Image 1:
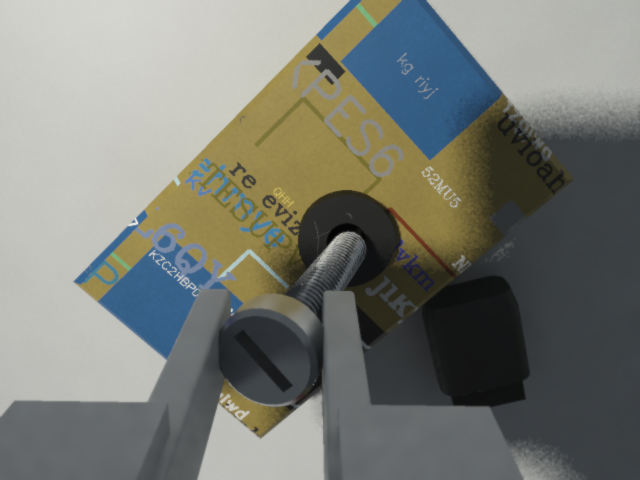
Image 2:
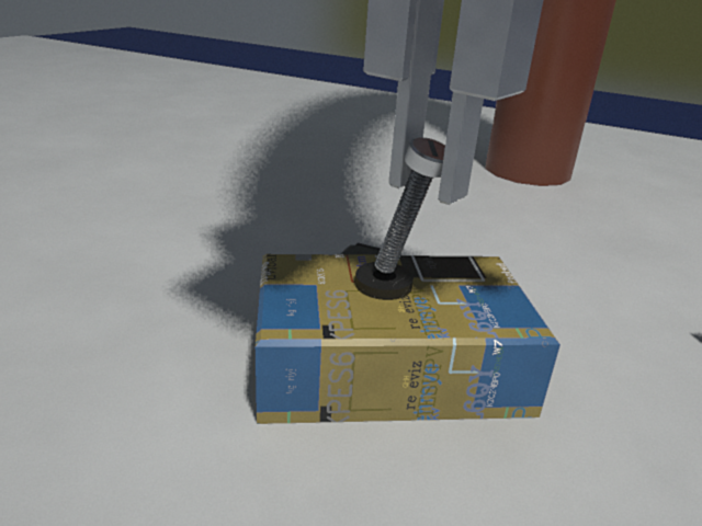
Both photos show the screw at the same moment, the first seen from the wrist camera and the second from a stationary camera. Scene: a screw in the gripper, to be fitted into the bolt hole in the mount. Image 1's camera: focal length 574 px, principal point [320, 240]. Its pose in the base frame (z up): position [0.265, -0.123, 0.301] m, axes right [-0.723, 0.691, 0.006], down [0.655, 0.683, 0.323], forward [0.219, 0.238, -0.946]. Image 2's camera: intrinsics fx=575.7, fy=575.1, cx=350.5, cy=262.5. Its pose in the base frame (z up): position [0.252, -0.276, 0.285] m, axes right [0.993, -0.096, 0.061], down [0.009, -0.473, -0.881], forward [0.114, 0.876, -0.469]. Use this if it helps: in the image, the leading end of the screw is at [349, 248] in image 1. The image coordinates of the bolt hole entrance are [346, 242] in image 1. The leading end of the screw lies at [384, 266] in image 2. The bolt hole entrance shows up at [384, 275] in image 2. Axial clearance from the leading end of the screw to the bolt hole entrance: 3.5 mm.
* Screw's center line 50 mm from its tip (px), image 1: [268, 354]
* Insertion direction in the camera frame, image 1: [-0.01, -0.32, 0.95]
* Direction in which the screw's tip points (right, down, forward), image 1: [0.28, -0.29, 0.92]
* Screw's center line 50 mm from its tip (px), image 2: [430, 153]
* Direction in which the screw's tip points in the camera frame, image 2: [-0.27, 0.74, 0.62]
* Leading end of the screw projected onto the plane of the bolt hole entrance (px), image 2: [383, 274]
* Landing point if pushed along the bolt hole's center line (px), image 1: [348, 243]
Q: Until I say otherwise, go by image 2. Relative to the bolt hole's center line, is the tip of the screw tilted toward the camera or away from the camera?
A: Away
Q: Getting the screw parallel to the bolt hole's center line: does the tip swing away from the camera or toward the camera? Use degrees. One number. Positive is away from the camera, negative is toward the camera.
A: -10.2
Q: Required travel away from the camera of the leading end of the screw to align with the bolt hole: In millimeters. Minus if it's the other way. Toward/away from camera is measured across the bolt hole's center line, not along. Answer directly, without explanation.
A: -0.4
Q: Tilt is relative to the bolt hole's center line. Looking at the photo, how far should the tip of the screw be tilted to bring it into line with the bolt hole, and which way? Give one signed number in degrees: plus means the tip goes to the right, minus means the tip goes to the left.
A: 13.0°
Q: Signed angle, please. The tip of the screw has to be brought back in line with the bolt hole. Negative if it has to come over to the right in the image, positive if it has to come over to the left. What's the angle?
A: -13.0°
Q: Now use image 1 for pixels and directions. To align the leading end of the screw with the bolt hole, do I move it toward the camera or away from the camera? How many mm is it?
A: Toward, 0.3 mm
